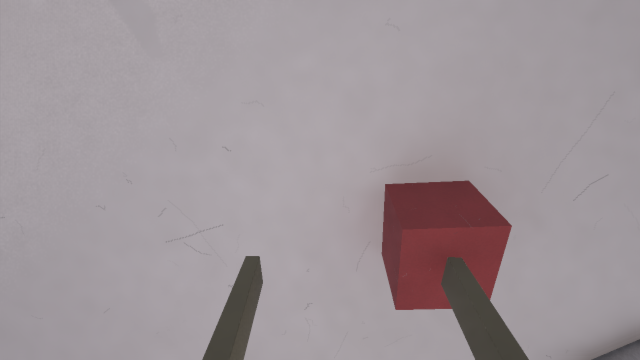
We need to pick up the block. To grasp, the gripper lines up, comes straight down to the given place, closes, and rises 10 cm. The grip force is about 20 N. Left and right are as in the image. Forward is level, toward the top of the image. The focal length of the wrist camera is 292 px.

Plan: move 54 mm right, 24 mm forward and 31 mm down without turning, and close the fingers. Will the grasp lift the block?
No.

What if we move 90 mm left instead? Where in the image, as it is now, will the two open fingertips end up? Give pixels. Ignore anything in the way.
[30, 266] and [207, 268]

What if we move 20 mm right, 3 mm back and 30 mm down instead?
[316, 229] and [462, 230]

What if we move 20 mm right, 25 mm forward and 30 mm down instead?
[315, 175] and [476, 175]

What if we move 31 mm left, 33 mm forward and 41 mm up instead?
[58, 292] and [396, 295]

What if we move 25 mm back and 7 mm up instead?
[264, 329] and [438, 331]

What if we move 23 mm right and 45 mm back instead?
[320, 346] and [475, 348]

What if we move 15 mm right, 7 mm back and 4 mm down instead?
[302, 277] and [475, 278]
